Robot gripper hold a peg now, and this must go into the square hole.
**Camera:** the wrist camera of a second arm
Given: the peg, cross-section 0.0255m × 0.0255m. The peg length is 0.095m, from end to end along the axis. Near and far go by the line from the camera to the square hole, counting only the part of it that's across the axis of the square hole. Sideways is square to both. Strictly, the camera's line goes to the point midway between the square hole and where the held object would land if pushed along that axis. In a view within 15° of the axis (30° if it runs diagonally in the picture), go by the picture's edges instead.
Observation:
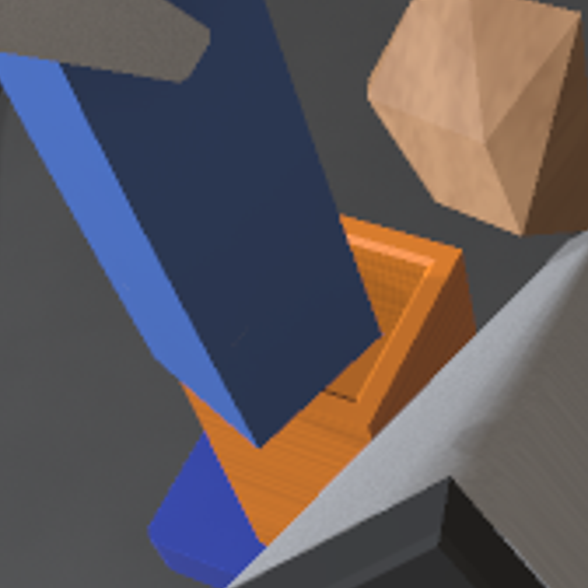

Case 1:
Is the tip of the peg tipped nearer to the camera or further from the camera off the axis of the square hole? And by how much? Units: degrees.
1.2 degrees nearer
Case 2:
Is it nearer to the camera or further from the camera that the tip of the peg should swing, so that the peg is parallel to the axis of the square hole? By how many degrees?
1.2 degrees further
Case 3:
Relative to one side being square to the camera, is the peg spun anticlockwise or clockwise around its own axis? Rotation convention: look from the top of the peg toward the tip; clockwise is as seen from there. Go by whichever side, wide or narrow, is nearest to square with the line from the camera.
Anticlockwise
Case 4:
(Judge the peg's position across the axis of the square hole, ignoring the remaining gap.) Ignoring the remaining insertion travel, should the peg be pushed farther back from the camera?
Yes.
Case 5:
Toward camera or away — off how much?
7.6 mm toward the camera.
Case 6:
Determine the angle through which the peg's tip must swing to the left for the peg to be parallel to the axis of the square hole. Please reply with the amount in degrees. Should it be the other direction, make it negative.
+2.9
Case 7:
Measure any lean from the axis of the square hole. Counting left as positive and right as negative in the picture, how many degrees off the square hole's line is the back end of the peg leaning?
2.9°
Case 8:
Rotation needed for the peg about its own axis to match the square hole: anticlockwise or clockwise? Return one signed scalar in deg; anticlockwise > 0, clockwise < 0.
+20.4
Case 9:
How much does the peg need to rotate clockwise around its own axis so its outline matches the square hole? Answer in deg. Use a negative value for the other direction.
-20.4
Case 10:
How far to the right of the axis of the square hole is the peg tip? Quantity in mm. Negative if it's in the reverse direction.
-9.5
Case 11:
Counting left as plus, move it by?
-9.5 mm
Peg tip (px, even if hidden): (268, 351)
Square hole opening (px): (316, 304)
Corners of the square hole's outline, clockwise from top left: (282, 220), (427, 262), (354, 396), (205, 346)
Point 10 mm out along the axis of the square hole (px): (304, 265)
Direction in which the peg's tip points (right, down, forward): [0.11, 0.60, 0.79]
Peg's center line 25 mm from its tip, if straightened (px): (230, 251)
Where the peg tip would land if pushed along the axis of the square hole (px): (272, 361)
